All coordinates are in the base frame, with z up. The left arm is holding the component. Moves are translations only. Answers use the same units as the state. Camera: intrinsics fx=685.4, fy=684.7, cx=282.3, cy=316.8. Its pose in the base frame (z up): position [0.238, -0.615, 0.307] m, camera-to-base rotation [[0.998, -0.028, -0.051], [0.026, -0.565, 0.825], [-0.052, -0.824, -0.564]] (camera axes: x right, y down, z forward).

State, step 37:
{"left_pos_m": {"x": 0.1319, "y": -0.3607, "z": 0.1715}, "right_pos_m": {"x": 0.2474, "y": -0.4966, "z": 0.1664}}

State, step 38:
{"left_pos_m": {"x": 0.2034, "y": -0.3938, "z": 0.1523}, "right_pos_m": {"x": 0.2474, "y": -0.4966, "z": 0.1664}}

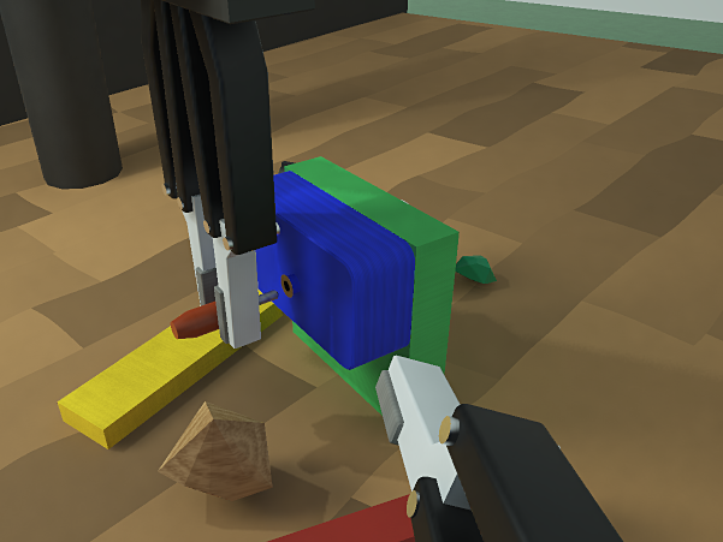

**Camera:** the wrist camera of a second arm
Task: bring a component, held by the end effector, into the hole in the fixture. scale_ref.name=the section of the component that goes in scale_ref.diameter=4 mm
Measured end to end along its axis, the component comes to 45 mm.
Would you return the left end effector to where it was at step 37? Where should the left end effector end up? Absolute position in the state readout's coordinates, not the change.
{"x": 0.1319, "y": -0.3607, "z": 0.1715}
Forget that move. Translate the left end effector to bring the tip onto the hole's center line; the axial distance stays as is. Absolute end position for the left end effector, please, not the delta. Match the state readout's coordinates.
{"x": 0.2039, "y": -0.3946, "z": 0.1549}
